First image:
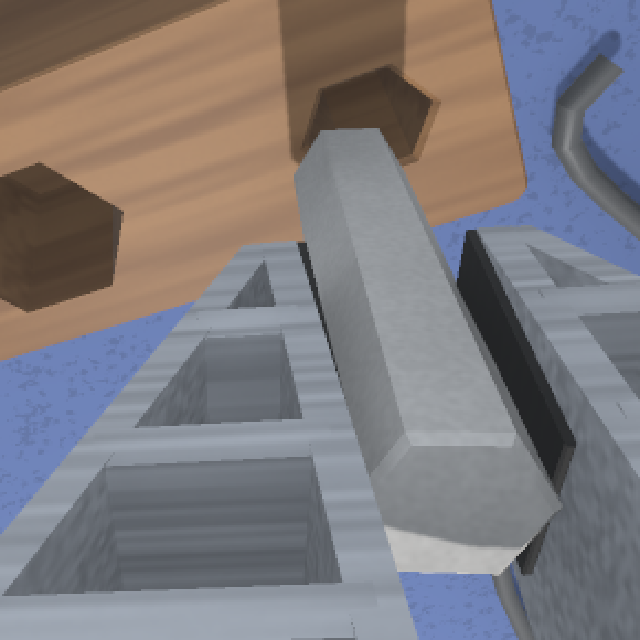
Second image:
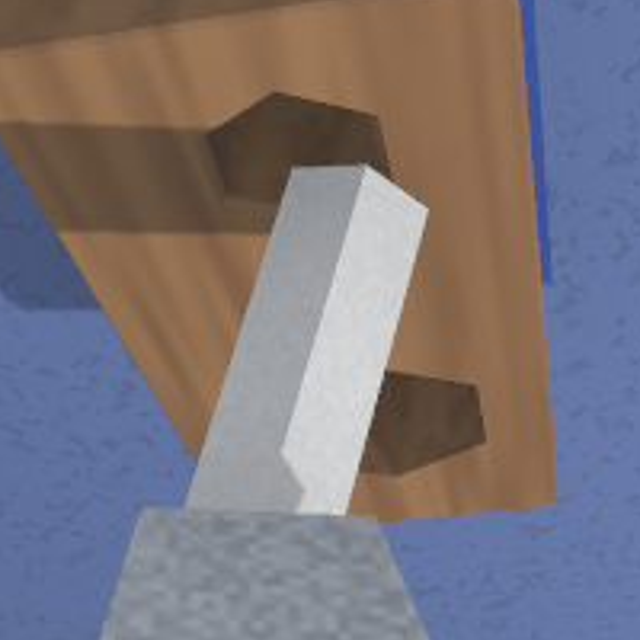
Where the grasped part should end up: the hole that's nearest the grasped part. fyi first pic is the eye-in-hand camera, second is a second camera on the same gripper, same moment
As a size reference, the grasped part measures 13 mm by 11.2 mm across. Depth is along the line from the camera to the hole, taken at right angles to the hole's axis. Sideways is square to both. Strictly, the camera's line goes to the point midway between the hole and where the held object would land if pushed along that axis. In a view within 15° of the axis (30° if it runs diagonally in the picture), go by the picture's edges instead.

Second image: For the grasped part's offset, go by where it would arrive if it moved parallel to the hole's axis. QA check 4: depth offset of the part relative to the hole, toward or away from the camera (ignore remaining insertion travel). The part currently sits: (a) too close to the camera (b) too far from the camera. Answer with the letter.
b
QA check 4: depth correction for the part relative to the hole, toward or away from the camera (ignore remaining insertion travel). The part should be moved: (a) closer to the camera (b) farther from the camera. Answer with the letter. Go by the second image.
a
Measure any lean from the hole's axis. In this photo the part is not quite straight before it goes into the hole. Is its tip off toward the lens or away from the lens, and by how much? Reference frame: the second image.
Toward the lens, 3°
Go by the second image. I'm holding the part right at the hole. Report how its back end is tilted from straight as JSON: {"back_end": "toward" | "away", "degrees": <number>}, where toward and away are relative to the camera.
{"back_end": "away", "degrees": 3}
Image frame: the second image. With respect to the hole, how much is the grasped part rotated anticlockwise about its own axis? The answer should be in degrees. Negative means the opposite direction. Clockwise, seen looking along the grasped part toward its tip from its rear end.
-18
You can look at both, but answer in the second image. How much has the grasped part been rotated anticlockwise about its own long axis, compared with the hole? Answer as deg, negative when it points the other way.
-18
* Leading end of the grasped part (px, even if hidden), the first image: [347, 172]
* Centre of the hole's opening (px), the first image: [369, 126]
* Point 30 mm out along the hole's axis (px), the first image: [437, 299]
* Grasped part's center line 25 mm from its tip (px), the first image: [376, 263]
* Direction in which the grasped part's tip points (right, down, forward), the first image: [0.13, -0.42, 0.90]
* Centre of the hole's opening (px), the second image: [295, 163]
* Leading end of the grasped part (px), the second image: [356, 205]
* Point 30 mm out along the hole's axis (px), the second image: [299, 504]
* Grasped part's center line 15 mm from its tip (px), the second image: [309, 364]
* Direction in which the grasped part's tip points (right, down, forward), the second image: [0.24, -0.91, 0.35]
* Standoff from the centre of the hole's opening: 1.7 mm
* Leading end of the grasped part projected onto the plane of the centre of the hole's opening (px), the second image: [355, 188]
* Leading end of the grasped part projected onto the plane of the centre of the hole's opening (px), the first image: [345, 164]
